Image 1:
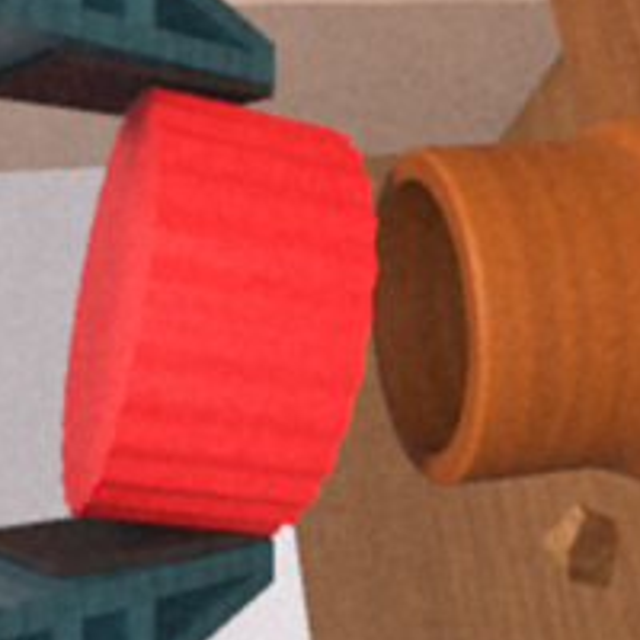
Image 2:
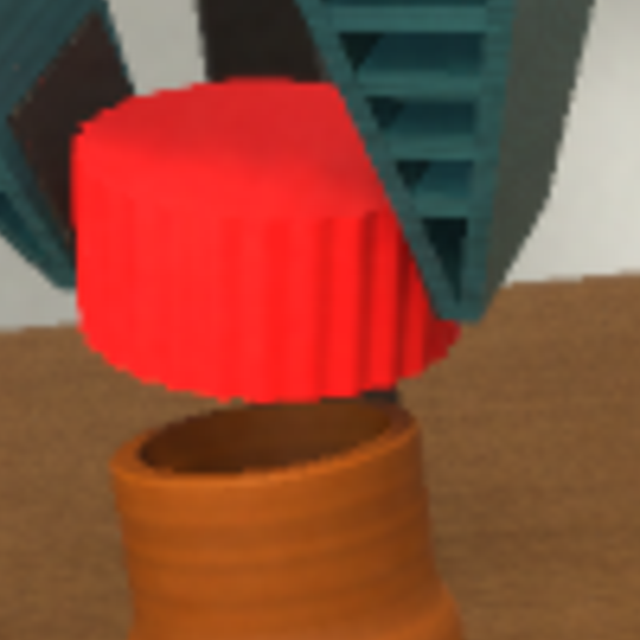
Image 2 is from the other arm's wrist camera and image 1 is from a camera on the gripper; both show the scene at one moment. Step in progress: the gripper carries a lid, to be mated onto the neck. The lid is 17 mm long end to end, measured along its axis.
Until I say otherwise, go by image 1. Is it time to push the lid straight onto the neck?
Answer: Not yet. Swing the lid's tail end 14° down in the image and 7° away from the camera, pivoting on its leading end. Move the lid 4.5 mm towards the camera. Then guide it straight on.
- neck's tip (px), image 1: [416, 317]
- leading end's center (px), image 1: [290, 329]
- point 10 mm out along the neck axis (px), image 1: [310, 326]
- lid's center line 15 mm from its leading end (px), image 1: [131, 302]
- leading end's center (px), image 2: [270, 316]
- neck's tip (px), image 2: [263, 436]
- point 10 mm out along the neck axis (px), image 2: [249, 336]
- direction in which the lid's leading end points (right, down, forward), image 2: [-0.02, 0.83, 0.56]
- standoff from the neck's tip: 10.9 mm
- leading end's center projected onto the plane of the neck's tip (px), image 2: [285, 424]
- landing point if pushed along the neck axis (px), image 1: [401, 319]
